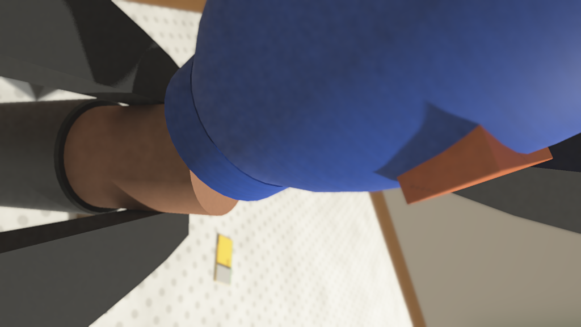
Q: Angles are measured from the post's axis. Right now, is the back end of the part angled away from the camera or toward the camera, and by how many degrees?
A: Toward the camera, 21 degrees

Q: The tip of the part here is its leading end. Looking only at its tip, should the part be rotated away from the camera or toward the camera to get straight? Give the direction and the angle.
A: Toward the camera, 21°

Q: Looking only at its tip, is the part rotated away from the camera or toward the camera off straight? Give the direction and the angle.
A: Away from the camera, 21°

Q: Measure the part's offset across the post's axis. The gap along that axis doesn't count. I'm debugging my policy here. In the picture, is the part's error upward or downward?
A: Upward

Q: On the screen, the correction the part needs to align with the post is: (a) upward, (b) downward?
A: (b) downward

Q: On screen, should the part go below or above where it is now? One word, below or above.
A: below

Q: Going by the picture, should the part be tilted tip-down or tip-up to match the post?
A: tip-up

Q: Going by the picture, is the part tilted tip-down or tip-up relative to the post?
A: tip-down

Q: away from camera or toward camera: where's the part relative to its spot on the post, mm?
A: toward camera, 8 mm

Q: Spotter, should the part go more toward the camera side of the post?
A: No
